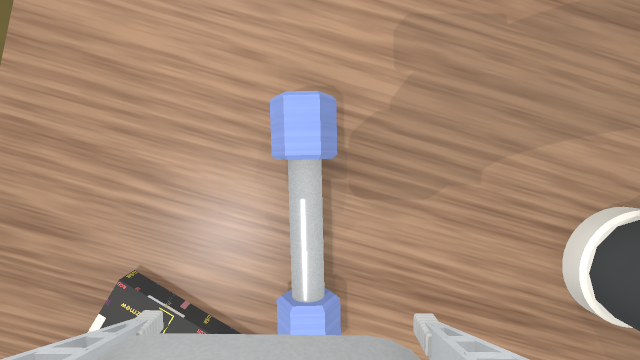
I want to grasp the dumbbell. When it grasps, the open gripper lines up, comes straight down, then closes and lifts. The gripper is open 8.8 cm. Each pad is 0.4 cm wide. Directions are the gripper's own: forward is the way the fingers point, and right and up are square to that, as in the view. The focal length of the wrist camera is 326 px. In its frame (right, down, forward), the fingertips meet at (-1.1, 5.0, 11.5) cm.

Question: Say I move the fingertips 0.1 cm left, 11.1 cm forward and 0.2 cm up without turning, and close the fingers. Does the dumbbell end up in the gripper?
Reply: No.

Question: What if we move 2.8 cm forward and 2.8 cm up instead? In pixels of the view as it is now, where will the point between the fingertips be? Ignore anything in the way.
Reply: (295, 225)
